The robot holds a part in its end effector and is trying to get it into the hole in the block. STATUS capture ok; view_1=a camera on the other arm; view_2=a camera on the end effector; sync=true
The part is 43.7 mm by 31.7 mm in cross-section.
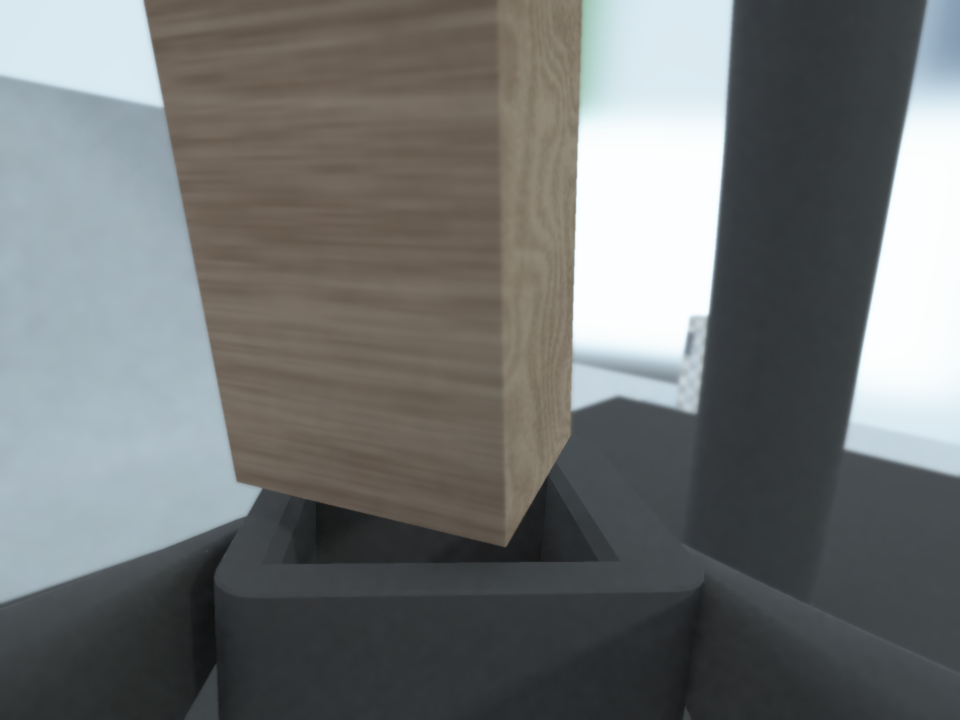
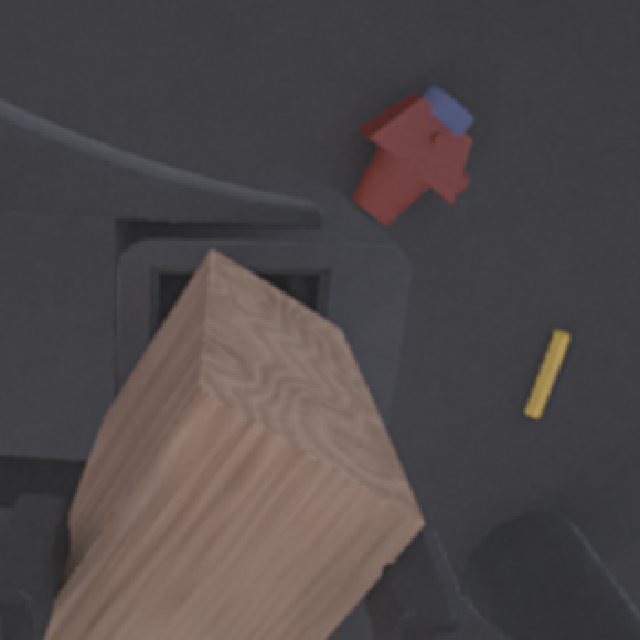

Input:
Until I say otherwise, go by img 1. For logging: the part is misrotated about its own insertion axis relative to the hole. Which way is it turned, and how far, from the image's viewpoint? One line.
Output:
clockwise 29 degrees
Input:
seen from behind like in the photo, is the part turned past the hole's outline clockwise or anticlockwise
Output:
clockwise
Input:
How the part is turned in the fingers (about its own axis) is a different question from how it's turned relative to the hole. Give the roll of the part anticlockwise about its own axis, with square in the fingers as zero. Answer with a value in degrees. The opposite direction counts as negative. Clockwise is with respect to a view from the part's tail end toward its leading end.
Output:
-29
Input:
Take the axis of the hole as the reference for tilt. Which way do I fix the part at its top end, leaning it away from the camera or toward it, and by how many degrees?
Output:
Away from the camera, 8°
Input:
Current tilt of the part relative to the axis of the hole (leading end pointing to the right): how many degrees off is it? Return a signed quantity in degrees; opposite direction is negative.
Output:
6
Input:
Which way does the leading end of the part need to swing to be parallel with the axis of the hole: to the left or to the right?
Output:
Left
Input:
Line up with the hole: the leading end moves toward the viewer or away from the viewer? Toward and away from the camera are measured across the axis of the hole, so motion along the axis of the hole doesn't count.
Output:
Away
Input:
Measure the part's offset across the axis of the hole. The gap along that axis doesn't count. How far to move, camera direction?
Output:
5 mm away from the camera.
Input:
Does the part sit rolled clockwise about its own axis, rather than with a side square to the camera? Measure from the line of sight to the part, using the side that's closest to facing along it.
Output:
Yes
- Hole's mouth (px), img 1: (440, 502)
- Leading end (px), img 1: (413, 457)
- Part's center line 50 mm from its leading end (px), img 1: (388, 125)
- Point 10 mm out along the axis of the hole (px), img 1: (443, 447)
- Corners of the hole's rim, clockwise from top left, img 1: (316, 462), (549, 465), (603, 554), (279, 556)
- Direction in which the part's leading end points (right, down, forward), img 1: [0.03, 0.94, 0.34]
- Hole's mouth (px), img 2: (235, 375)
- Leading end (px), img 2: (220, 374)
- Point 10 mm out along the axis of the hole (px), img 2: (241, 396)
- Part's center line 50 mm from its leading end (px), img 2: (217, 483)
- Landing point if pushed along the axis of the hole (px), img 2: (214, 354)
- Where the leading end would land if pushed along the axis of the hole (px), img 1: (410, 515)
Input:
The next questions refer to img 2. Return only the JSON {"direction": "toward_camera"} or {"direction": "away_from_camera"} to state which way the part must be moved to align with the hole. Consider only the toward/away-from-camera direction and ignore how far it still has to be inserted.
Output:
{"direction": "away_from_camera"}
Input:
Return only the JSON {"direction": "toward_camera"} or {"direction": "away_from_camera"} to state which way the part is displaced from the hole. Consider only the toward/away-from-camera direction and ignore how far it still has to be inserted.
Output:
{"direction": "toward_camera"}
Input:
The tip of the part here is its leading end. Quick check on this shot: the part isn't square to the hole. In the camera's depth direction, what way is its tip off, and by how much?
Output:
Away from the camera, 8°
